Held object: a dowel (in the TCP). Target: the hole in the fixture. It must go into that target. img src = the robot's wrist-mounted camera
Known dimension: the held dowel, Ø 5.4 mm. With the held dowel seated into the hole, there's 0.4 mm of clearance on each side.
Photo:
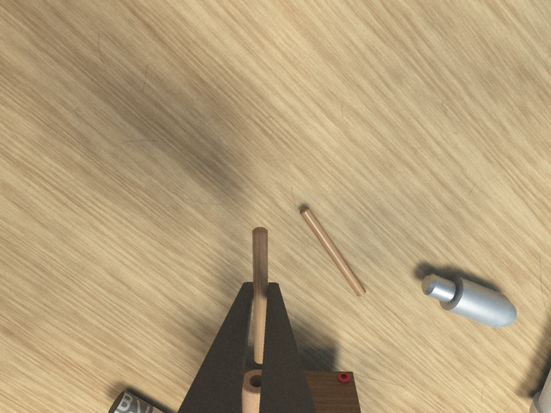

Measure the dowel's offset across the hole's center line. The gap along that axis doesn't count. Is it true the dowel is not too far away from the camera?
No
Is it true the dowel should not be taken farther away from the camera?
Yes
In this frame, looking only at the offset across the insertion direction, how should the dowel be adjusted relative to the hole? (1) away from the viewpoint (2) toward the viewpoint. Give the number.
2
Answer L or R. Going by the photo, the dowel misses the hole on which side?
R
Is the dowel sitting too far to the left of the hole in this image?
No
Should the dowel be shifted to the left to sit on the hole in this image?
Yes
